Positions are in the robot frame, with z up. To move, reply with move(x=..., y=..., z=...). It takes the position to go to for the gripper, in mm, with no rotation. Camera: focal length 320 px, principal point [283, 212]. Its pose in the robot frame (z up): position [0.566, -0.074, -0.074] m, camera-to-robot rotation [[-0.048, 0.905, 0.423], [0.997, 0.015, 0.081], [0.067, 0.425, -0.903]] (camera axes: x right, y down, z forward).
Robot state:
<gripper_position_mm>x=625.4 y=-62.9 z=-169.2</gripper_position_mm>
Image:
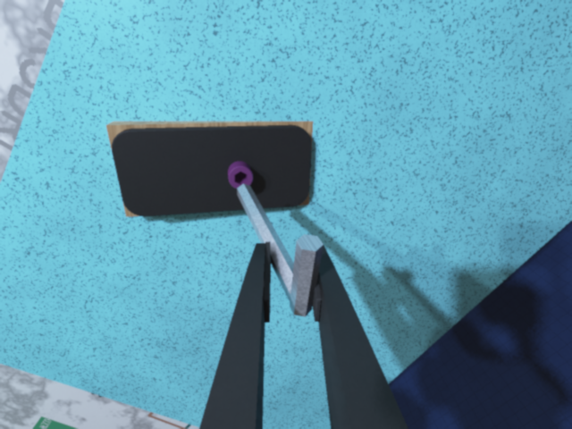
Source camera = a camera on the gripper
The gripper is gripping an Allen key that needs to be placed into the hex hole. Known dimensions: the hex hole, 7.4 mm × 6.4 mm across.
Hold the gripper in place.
move(x=625.4, y=-62.9, z=-169.2)

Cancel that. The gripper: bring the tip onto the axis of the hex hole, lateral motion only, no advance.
move(x=626.6, y=-62.8, z=-169.2)
